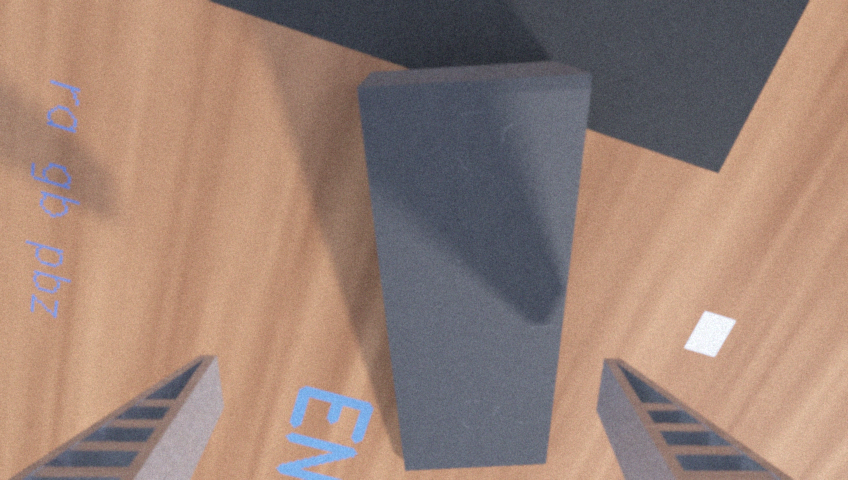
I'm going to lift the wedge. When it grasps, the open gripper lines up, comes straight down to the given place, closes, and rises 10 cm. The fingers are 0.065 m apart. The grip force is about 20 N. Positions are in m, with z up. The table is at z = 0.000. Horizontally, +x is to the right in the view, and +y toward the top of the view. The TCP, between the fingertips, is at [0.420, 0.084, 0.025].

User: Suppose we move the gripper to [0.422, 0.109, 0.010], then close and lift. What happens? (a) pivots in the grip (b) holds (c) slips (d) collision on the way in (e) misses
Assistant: b

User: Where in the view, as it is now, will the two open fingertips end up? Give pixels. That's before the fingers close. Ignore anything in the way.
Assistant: [243, 214] and [604, 218]
